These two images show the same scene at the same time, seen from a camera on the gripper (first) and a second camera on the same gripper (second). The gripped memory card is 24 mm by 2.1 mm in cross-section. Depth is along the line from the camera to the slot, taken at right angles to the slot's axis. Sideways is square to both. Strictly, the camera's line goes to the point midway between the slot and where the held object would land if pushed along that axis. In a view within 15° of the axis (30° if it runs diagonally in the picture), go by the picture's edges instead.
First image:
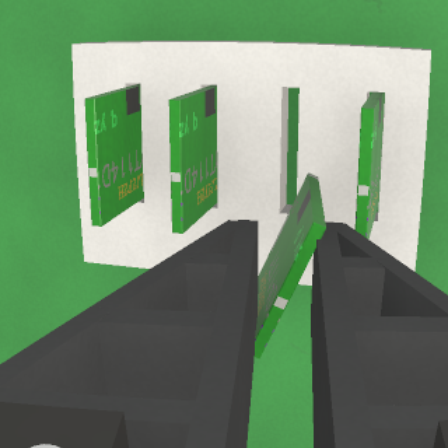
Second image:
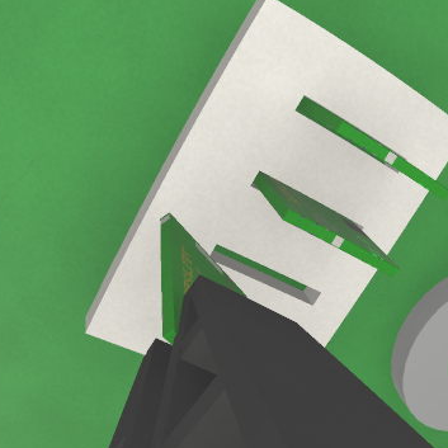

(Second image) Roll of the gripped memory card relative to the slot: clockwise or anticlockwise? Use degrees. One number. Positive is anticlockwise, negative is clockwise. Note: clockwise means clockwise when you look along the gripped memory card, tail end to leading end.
-23
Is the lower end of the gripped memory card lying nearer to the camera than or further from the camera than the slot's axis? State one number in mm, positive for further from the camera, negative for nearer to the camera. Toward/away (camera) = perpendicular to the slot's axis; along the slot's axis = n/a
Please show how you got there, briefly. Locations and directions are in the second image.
The second image: leading end at (205, 258), slot at (267, 276)
The first image: leading end at (286, 228), slot at (289, 151)
Let g be the gap along the axis, d the offset away from the second image's camera, and s the offset to the right in the second image
s ≈ -9.1 mm
In the second image it looks -8.5 mm out along the axis: 0.49 g + 0.87 d + 0.07 s = -8.5
In the first image it looks 10.9 mm out along the axis: 0.27 g - 0.96 d + 0.11 s = 10.9
Solving: g = 4.0 mm, d = -11.3 mm
Answer: -11.3
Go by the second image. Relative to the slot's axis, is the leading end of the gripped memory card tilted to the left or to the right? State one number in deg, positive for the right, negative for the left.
9
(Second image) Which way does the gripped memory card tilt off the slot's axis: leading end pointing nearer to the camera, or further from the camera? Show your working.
Leading end at (205, 258)
10 mm back along its center line: (209, 290)
If it were straight, that would be at (214, 281)
The difference has a component of 6.1 px further from the camera
At about 5.15 px/mm, that's 6.1 / 5.15 = 1.2 mm
Its tail end leans asin(1.2 / 10) = 7° that way, so its leading end points nearer to the camera
Answer: nearer
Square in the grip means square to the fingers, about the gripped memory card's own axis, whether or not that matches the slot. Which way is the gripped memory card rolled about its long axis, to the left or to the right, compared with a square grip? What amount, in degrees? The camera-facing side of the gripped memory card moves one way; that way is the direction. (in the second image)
23° right
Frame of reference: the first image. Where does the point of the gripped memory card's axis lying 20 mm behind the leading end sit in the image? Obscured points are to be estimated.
(285, 265)
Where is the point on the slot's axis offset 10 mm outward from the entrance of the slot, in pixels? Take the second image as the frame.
(280, 299)
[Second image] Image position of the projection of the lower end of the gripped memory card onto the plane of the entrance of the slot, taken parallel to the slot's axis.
(202, 250)
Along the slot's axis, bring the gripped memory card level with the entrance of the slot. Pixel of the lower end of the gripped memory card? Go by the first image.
(290, 223)
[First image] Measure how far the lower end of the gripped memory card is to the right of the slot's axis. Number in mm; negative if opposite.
0.4
